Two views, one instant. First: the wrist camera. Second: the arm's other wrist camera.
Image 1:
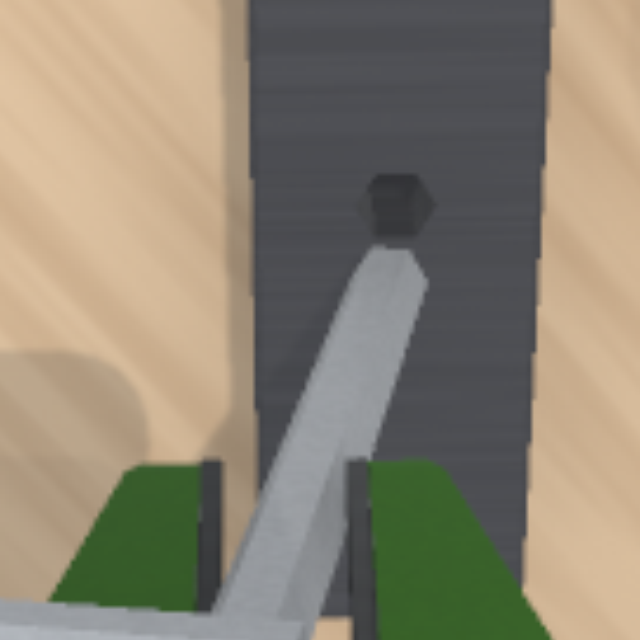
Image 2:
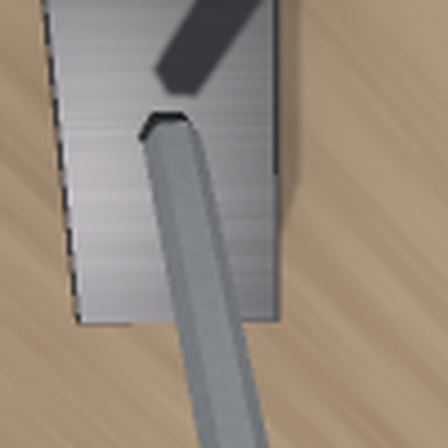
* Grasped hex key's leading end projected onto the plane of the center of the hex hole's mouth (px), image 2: (173, 107)
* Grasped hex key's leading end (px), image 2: (172, 139)
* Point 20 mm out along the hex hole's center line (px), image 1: (409, 338)
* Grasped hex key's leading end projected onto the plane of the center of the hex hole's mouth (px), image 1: (386, 243)
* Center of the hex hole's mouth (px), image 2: (168, 135)

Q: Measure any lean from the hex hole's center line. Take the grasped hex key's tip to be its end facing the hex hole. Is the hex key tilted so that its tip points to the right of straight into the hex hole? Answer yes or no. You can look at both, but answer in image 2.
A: no
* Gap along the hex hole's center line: 5.6 mm
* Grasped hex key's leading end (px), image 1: (389, 278)
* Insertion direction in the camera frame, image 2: [0.01, -0.69, 0.73]
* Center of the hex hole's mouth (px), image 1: (395, 206)

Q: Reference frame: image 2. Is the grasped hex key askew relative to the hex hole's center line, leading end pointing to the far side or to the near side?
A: Near side

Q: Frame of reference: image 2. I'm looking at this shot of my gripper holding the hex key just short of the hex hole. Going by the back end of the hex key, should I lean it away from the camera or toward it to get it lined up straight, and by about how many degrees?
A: Toward the camera, 10°
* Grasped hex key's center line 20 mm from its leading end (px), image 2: (203, 295)
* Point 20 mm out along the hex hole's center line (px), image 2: (161, 257)

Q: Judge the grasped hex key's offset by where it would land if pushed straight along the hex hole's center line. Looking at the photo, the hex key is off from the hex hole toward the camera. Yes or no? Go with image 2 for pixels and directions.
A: Yes

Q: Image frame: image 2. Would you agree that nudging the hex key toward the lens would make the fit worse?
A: Yes
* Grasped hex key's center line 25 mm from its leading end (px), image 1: (346, 395)
